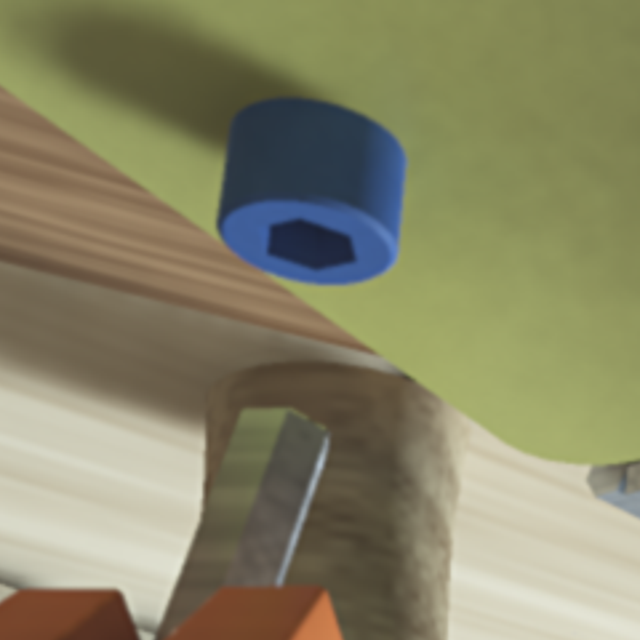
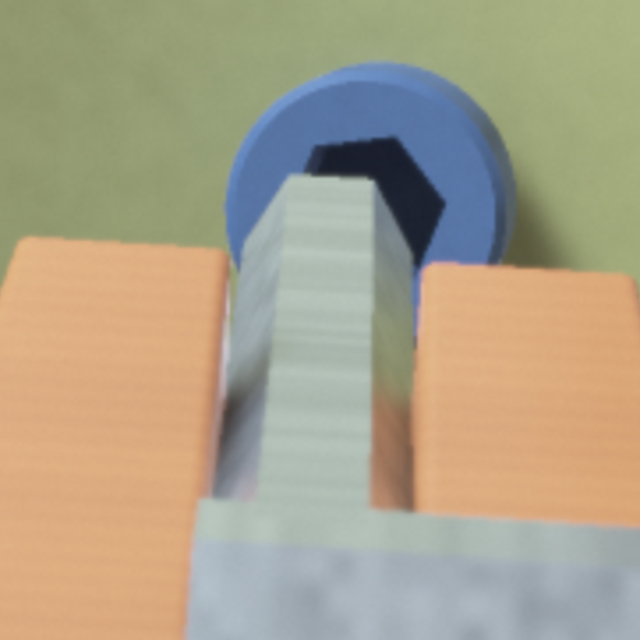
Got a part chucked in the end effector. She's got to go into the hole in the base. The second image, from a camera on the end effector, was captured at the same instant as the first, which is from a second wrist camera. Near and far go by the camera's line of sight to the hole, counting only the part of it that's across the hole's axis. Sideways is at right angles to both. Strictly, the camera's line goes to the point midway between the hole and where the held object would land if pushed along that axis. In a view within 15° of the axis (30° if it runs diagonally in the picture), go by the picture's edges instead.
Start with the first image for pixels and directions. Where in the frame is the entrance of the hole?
(308, 245)
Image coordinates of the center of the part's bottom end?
(286, 428)
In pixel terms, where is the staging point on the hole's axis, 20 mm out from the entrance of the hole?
(276, 515)
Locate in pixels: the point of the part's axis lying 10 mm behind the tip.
(238, 560)
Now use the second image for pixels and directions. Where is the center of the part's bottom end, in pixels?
(327, 245)
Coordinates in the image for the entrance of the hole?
(364, 213)
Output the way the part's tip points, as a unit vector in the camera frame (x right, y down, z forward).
[0.03, -0.09, 1.00]
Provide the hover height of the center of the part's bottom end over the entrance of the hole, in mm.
14
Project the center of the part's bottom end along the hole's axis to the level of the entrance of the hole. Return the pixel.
(365, 212)
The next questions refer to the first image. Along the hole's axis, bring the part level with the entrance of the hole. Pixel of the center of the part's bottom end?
(308, 245)
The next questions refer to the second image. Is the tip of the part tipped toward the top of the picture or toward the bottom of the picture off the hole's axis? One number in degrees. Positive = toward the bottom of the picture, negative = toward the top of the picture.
-10
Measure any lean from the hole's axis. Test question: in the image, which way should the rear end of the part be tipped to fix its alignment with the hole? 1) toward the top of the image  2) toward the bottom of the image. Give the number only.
1
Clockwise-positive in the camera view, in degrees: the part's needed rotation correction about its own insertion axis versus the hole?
-11°
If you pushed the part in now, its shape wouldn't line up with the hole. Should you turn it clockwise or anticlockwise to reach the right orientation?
Turn it anticlockwise.
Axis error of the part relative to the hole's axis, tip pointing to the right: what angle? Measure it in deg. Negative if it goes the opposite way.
-5
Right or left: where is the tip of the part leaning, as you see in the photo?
left
